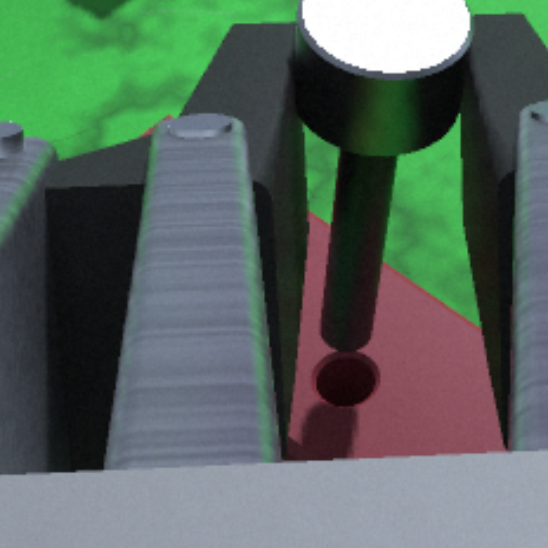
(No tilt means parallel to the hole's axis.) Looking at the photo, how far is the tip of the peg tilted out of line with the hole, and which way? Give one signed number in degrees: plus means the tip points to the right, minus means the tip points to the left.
-7°
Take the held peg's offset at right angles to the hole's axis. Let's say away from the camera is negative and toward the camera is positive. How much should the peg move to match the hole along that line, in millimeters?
+2.0 mm
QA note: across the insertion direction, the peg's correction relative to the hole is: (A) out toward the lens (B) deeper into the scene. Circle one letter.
A
